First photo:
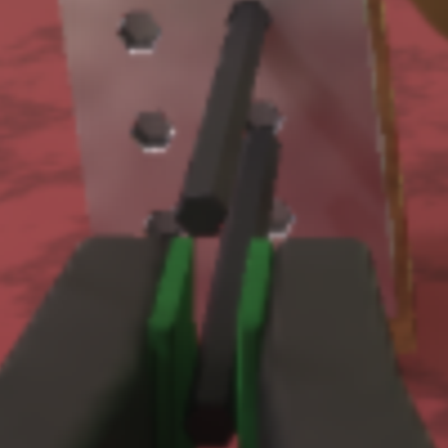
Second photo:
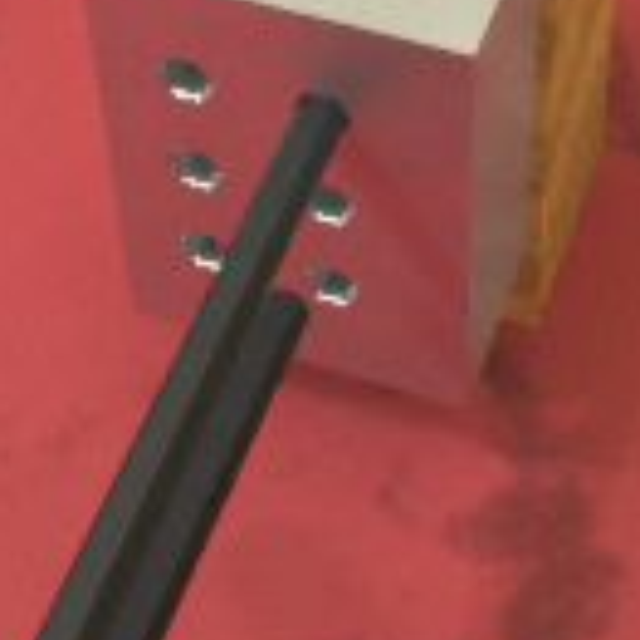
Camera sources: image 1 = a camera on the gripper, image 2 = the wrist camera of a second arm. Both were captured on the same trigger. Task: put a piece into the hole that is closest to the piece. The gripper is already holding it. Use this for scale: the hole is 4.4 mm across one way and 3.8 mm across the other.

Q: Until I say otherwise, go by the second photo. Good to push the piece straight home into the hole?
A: No. Roll the piece 6° counterclockwise, as seen from its tail end. Then slide it straight in.
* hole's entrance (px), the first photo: (260, 120)
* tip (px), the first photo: (261, 144)
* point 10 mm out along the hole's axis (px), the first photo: (255, 147)
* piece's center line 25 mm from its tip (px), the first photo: (247, 221)
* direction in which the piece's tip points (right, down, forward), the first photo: [0.01, -0.23, 0.97]
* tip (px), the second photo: (287, 301)
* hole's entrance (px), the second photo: (326, 204)
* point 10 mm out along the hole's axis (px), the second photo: (281, 301)
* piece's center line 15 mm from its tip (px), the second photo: (213, 463)
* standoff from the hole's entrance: 10.0 mm
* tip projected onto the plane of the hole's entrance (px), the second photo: (333, 203)
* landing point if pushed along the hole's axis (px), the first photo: (265, 117)
